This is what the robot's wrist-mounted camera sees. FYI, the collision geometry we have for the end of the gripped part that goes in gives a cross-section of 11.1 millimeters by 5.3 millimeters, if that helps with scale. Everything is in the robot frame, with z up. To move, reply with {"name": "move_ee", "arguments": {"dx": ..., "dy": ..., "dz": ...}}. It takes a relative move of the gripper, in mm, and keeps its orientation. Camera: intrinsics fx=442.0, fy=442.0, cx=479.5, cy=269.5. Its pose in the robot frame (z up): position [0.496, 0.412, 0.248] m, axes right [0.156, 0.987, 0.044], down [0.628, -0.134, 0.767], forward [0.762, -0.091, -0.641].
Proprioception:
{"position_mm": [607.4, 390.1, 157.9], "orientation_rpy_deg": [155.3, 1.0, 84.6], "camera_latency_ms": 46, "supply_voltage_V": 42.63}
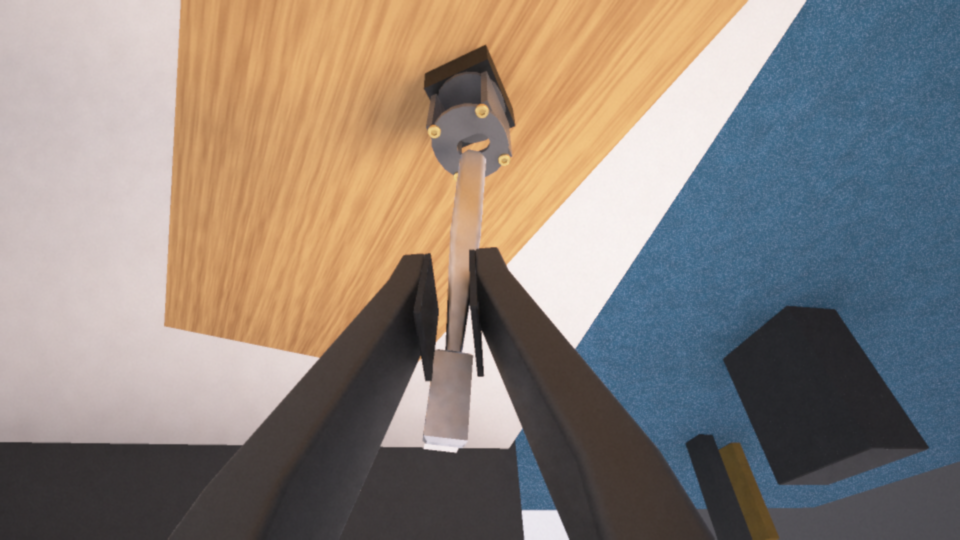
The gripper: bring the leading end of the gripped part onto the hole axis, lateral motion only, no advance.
{"name": "move_ee", "arguments": {"dx": 2.6, "dy": -0.7, "dz": 0.2}}
